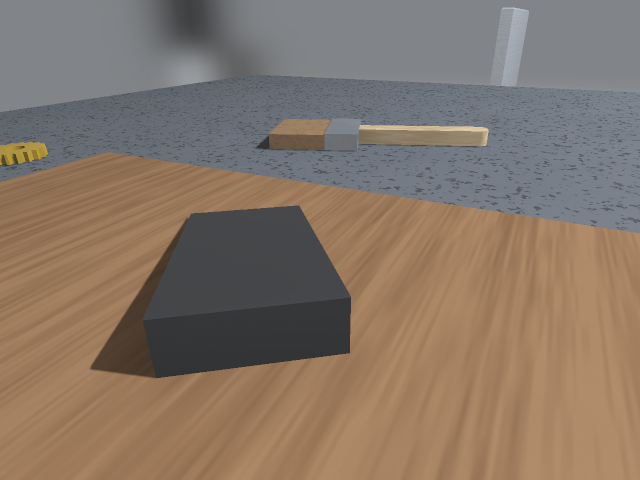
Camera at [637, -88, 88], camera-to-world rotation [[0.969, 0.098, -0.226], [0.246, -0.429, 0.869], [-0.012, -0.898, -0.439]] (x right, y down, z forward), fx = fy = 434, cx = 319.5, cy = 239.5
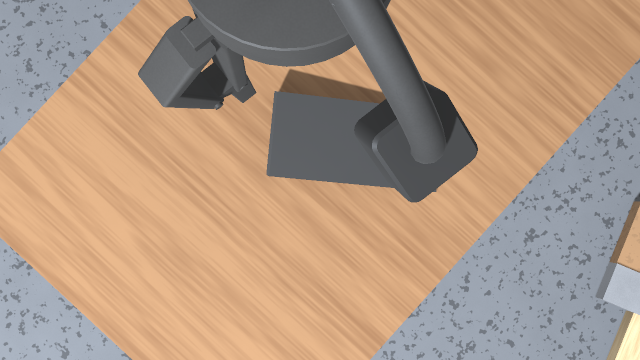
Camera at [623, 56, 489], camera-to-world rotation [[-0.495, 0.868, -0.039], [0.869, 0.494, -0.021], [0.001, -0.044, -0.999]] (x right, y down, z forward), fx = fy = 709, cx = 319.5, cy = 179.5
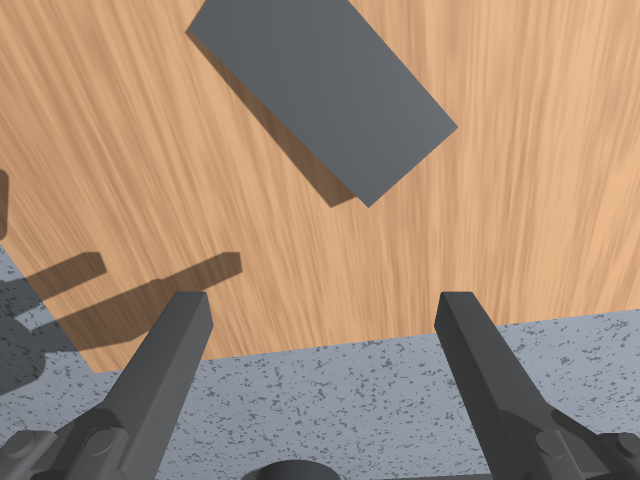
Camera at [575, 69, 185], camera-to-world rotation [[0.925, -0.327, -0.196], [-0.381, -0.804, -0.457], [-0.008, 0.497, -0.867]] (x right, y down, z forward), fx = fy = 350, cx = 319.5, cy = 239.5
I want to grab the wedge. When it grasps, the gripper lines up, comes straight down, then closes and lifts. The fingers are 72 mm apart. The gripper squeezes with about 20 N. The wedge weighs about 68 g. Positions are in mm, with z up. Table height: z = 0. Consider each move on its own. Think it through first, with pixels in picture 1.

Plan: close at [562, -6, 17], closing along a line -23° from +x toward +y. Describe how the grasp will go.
Open fingertips: [69, 278] and [220, 374]
Their height above the table: 17 mm
Way in: clear.
The fingers overlap it by 3 mm from their tips.
They meet a corner or a slope.
That's too steep for friction to hold.
Answer: It slips out as the fingers close.

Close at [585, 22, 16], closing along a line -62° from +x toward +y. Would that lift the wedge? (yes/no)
Open fingertips: [239, 232] and [261, 352]
Their height above the table: 16 mm
Way in: clear.
The fingers overlap it by 4 mm from their tips.
They meet a corner or a slope.
That's too steep for friction to hold.
Answer: no
